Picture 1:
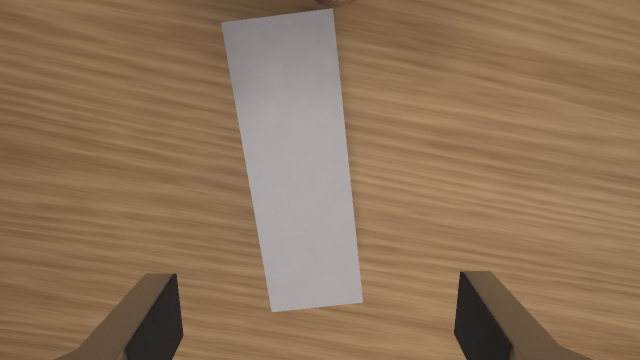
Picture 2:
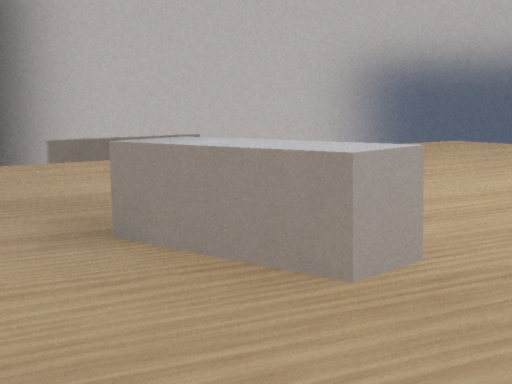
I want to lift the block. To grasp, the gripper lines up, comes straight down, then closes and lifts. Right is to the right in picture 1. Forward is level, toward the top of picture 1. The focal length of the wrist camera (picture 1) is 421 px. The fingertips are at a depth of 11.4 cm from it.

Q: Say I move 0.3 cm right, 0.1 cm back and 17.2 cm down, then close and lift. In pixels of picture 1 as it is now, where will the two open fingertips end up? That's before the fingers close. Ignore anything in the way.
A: [265, 158] and [378, 157]

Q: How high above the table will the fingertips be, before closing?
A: 1.5 cm

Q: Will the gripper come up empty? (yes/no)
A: yes
